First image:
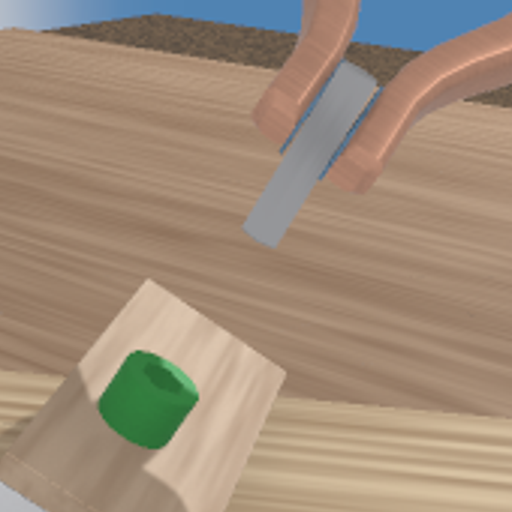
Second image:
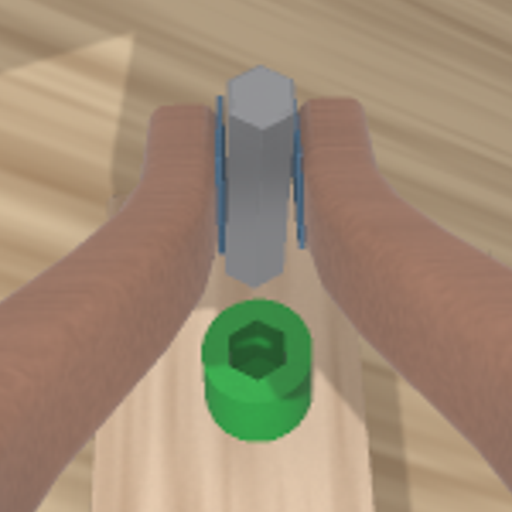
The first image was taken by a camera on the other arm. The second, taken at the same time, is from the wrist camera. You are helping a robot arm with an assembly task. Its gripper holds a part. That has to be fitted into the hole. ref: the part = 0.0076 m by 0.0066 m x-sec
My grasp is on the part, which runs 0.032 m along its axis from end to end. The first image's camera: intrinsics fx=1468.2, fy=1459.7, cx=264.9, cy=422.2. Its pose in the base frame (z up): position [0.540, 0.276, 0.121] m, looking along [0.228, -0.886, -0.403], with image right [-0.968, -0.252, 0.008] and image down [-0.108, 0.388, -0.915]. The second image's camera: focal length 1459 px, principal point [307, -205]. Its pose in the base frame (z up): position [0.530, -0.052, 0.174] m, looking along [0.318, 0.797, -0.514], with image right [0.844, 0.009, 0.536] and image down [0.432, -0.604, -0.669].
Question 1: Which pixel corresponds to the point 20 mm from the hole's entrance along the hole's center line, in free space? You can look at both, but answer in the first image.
[224, 289]
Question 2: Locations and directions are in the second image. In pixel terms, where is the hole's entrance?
[257, 349]
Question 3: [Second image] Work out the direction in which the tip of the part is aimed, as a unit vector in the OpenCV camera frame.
[-0.05, 0.72, 0.69]
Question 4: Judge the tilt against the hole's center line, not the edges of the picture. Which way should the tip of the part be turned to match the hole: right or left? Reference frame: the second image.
Right
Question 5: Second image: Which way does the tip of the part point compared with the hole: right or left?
Left
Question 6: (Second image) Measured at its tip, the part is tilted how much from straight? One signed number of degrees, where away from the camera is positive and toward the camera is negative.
+4°
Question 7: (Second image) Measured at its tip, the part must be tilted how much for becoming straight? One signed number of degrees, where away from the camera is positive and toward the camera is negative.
-4°
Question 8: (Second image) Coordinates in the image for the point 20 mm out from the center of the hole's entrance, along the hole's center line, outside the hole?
[253, 261]
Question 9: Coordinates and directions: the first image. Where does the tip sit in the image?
[258, 237]
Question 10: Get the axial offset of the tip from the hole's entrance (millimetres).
29.0 mm
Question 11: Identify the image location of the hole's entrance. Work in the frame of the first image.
[163, 378]
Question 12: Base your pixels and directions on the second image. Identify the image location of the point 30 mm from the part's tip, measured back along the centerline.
[261, 105]
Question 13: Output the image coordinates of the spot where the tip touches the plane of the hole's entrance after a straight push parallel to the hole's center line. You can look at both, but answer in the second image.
[259, 391]
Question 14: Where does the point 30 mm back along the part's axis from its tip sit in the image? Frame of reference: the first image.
[354, 81]
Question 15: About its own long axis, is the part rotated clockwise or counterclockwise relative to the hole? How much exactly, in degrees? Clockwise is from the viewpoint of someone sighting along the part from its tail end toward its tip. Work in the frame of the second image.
0 degrees
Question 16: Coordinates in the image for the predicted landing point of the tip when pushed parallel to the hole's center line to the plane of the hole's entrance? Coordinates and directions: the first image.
[170, 366]
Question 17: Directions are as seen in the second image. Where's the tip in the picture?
[253, 259]
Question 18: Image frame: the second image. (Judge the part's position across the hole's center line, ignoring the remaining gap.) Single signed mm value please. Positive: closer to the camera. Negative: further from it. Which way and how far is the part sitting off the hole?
5.6
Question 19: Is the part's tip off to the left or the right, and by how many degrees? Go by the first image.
The right, 3°
